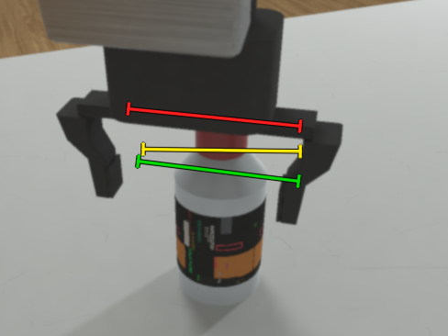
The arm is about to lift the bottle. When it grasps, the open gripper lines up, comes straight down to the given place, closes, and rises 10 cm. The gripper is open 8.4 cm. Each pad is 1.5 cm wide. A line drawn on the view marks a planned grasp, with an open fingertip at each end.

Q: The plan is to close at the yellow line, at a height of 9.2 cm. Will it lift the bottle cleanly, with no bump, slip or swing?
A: Yes.
